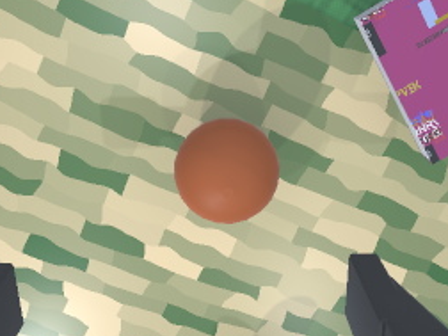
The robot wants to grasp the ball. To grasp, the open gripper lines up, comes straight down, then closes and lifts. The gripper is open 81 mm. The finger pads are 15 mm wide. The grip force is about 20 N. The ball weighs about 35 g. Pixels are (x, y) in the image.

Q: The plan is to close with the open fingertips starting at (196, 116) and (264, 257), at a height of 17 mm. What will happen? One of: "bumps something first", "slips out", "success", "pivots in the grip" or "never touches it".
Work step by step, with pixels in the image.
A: Way in: clear.
The fingers overlap it by 31 mm from their tips.
Width at the pads: 47 mm
Once gripped, the pads press on it head-on.
Weight: about 35 g
Center of mass: (226, 170), 3 mm horizontally from the middle of where it's gripped
The pads can hold that.
Answer: success
